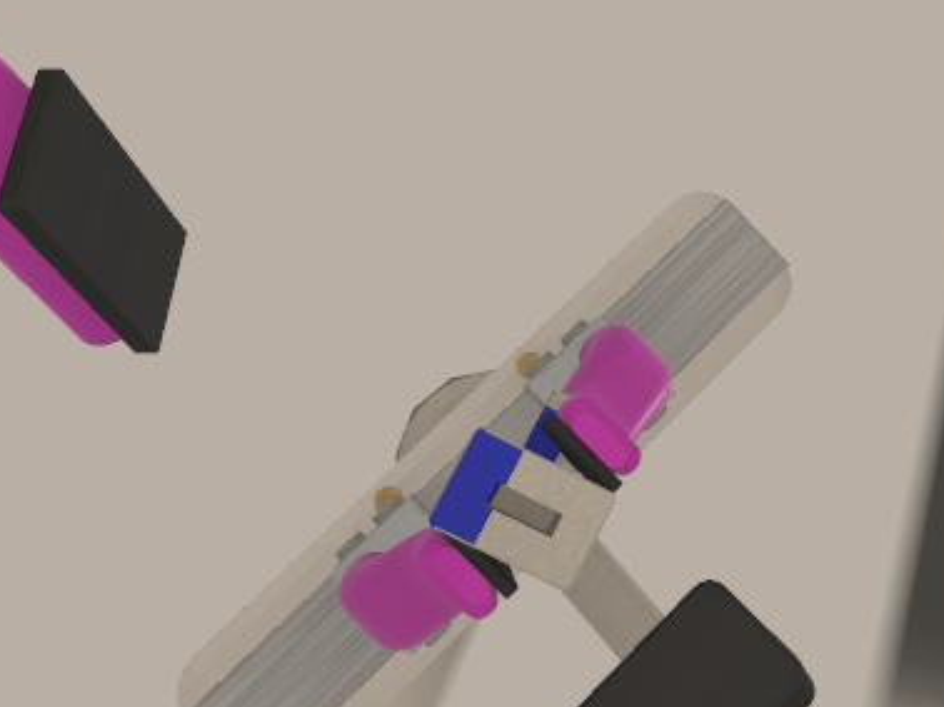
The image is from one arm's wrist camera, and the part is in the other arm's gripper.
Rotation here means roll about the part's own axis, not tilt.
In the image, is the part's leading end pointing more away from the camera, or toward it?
toward
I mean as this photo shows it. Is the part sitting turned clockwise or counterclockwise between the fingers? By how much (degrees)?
18 degrees counterclockwise
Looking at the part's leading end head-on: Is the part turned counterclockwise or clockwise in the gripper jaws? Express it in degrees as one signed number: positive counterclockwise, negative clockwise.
+18
